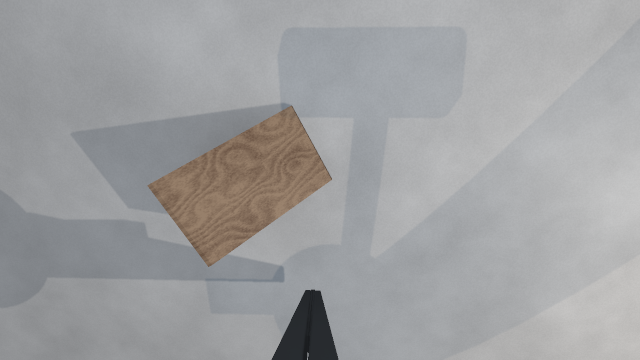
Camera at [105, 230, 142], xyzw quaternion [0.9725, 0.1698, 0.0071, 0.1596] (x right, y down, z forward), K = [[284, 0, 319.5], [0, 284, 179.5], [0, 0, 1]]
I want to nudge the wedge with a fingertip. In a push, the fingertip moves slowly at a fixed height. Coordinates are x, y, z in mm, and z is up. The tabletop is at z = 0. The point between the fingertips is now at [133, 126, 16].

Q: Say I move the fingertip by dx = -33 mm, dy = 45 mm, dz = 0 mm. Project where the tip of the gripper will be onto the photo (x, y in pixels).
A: [279, 204]

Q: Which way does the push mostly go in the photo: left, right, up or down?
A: up

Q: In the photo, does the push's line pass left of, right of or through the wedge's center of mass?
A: Right of it

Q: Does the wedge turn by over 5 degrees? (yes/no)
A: yes

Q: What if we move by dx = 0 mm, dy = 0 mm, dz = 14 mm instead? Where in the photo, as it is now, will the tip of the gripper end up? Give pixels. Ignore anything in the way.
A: [311, 316]

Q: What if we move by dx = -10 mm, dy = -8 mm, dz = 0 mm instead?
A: [291, 302]
